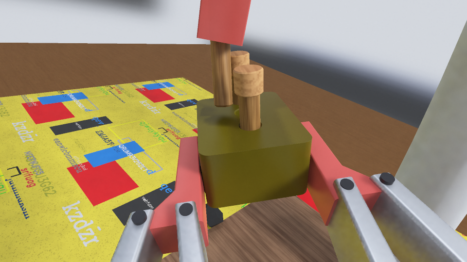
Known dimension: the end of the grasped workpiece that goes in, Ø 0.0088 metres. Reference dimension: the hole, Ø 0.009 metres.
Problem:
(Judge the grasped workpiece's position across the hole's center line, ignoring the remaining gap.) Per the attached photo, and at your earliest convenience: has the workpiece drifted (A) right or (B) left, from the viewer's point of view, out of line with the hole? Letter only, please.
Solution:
B
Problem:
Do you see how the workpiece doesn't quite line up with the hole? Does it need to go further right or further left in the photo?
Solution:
It needs to go further right.
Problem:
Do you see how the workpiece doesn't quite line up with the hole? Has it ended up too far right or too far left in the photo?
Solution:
It's ended up too far left.
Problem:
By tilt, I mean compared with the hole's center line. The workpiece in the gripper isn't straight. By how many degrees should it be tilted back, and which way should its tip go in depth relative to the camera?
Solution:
15°, tip away from the camera
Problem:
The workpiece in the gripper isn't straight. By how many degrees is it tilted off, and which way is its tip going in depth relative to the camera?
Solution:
15°, tip toward the camera
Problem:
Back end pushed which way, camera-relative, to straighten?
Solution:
Toward the camera.
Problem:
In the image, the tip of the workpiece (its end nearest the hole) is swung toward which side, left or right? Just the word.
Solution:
left
